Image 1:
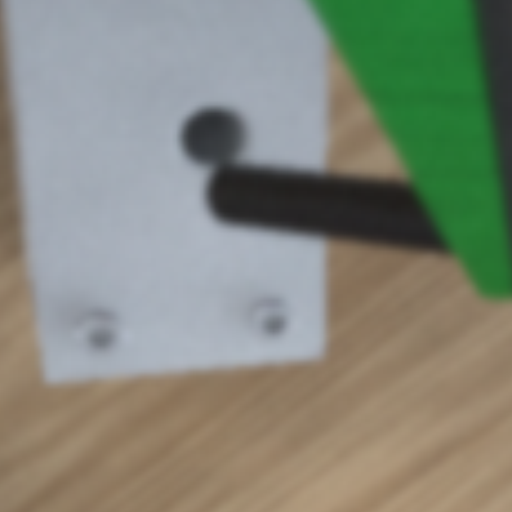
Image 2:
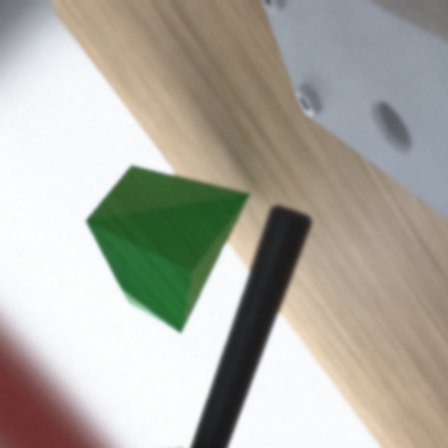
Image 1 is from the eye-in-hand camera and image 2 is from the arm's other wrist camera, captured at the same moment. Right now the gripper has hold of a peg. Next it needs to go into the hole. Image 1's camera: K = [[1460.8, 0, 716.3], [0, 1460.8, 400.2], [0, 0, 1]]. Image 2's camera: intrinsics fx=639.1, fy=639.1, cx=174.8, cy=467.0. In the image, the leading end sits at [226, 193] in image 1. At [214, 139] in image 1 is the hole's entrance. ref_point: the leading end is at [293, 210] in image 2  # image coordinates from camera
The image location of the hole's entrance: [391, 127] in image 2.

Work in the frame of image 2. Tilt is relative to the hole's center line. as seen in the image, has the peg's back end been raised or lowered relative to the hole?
it's been lowered.
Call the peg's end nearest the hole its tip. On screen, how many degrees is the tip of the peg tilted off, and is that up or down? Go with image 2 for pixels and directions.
32°, up
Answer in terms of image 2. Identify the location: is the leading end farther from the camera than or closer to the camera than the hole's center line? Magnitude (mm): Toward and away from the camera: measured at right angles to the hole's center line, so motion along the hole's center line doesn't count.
1.8 mm closer
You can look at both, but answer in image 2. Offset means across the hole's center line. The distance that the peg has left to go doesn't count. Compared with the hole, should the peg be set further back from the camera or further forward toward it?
Further back
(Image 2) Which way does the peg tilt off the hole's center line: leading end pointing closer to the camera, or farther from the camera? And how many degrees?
14° closer
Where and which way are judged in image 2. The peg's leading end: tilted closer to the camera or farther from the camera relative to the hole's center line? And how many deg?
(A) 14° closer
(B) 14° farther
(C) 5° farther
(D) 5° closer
A
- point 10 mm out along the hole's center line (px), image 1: [232, 180]
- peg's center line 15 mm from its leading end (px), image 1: [348, 208]
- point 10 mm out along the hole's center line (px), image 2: [325, 183]
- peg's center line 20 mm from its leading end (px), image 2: [240, 359]
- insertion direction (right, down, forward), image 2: [0.77, -0.62, -0.18]
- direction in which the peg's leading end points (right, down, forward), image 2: [0.28, -0.85, -0.44]
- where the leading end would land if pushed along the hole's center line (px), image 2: [395, 122]
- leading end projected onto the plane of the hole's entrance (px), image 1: [198, 128]
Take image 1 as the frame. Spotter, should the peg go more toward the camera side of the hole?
No
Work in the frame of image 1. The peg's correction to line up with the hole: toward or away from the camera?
Away
